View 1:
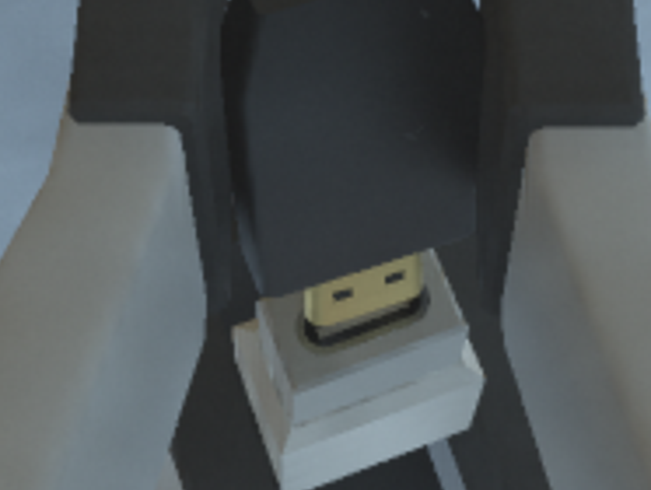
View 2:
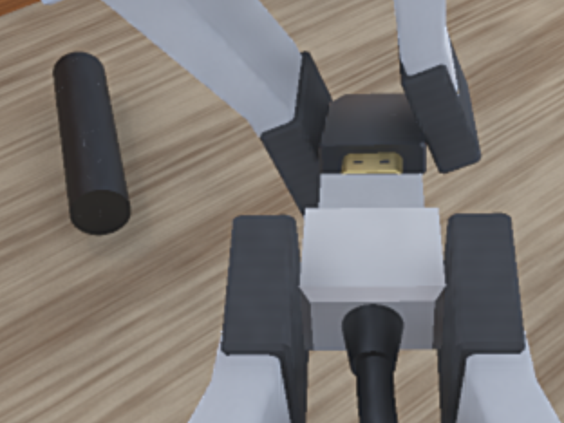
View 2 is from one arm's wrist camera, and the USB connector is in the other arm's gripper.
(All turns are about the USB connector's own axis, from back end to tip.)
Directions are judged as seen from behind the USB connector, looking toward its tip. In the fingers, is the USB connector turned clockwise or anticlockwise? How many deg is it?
anticlockwise, 20°
